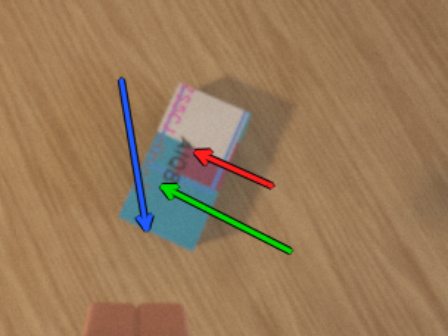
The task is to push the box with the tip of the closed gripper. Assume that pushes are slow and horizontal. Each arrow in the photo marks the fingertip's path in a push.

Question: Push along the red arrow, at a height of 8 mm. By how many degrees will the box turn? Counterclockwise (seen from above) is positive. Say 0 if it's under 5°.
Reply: 21
